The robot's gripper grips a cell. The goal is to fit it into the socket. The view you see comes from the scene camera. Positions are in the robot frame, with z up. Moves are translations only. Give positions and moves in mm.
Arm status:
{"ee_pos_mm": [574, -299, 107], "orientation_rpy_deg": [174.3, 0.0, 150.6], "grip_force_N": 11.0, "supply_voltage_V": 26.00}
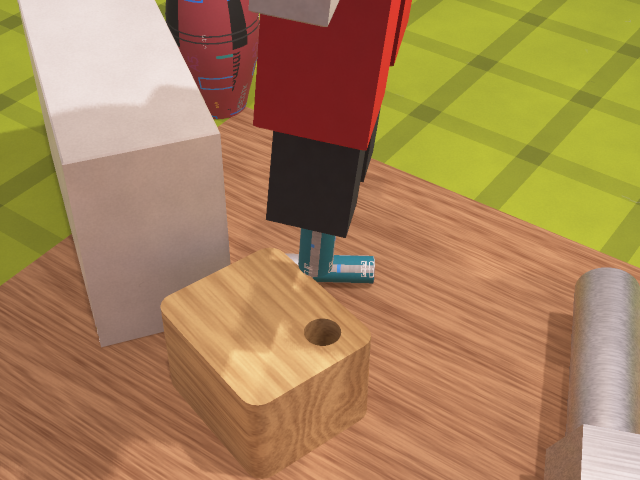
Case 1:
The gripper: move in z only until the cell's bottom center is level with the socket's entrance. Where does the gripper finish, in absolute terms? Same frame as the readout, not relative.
[574, -299, 89]
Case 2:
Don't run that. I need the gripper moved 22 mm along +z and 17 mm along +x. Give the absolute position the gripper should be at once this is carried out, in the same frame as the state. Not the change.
[591, -299, 129]
